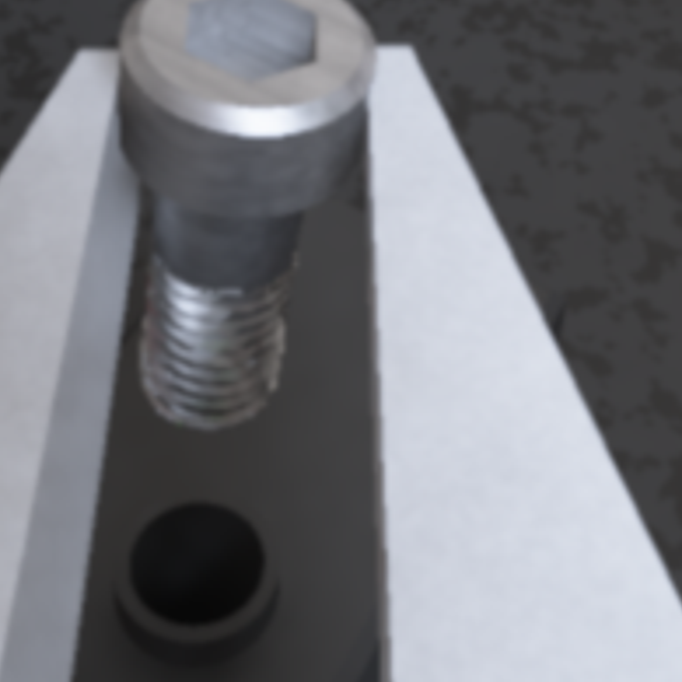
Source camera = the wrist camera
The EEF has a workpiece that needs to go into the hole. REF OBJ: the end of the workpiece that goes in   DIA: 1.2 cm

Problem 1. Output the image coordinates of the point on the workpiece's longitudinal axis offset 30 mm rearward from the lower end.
[240, 120]
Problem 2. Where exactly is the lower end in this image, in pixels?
[207, 375]
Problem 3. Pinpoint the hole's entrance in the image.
[197, 562]
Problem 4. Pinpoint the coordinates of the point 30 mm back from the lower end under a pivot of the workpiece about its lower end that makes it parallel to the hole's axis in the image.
[210, 110]
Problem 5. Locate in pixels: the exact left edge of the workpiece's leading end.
[140, 373]
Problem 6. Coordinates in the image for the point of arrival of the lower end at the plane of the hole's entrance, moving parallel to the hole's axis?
[206, 506]
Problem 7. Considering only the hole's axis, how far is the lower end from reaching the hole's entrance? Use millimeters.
18 mm
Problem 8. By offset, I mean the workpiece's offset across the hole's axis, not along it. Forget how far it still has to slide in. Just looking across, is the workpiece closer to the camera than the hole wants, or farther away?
farther away
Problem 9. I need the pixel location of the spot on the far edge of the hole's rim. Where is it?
[198, 502]
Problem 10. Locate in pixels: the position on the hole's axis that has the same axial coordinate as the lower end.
[198, 430]
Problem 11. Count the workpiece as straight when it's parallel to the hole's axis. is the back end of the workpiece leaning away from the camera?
no
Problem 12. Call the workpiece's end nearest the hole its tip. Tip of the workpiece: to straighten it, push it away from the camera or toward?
Toward
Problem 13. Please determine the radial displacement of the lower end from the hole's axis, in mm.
6 mm
